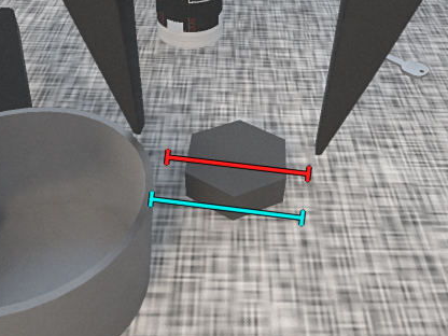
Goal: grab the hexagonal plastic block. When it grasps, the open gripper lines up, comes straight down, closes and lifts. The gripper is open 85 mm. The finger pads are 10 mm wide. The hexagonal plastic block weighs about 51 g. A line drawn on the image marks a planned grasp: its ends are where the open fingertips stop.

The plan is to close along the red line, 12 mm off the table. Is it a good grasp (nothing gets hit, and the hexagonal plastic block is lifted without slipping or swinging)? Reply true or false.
true
